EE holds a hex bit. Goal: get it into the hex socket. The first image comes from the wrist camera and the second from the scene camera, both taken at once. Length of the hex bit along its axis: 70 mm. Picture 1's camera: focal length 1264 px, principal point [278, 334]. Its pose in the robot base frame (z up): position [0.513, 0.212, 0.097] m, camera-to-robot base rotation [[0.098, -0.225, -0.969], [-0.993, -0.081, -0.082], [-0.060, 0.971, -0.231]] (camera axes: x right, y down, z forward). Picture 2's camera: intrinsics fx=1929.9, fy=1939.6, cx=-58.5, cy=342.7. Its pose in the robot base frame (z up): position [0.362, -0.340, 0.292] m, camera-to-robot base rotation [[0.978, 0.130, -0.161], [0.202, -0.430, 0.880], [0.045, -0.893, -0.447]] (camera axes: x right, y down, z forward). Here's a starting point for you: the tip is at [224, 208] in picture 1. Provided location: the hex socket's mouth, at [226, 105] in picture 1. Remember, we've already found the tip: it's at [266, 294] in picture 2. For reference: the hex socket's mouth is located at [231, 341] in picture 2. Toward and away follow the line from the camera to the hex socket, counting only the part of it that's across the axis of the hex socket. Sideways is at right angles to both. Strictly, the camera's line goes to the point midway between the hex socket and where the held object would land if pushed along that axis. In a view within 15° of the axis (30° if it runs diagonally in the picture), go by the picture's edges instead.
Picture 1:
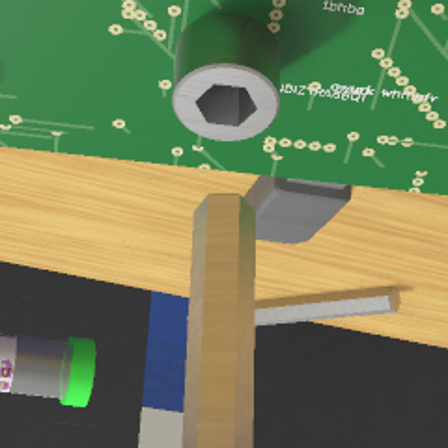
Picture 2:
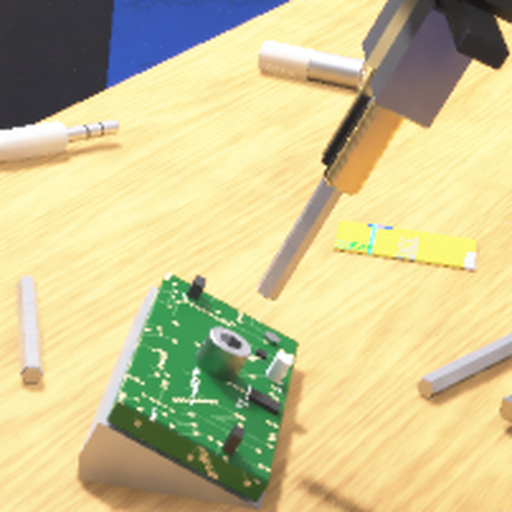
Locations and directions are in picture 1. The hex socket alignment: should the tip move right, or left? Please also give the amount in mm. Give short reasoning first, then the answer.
Tip at [224, 208], hex socket at [226, 105]
Gap along the axis ≈ 19.6 mm
Pushed straight in, it lands at [228, 97]
Its miss has a component of 2.1 px right
Scale that way ≈ 7.45 px/mm
Offset = 2.1 / 7.45 = 0.3 mm
Answer: 0.3 mm left
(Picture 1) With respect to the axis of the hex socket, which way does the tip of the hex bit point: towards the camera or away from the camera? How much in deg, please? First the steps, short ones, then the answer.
If it were straight, the hex bit would be seen about 49° from end-on
It's seen about 49° from end-on
Its rear end leans 49 - 49 = 0°
Answer: 0°
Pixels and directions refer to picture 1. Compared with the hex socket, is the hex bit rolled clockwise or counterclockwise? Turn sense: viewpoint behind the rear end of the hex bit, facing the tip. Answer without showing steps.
Counterclockwise
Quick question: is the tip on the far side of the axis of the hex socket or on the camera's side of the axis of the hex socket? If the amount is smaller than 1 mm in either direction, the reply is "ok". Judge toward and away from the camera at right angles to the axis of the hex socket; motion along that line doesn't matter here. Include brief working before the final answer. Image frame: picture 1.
Picture 1: tip at [224, 208], hex socket at [226, 105]
Picture 2: tip at [266, 294], hex socket at [231, 341]
Let g be the gap along the axis, d the offset away from picture 1's camera, and s the offset to the right in picture 1
s ≈ 0.3 mm
In picture 1 it looks 12.7 mm out along the axis: 0.7 g + 0.71 d = 12.7
In picture 2 it looks 17.8 mm out along the axis: 0.9 g - 0.09 d - 0.42 s = 17.8
Solving: g = 19.8 mm, d = -1.6 mm
Answer: Camera's side
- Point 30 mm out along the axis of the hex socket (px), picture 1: [220, 281]
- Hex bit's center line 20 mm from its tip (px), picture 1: [220, 339]
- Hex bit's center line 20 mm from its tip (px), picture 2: [298, 241]
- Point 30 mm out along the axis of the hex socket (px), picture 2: [278, 264]
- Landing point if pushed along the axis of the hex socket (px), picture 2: [235, 343]
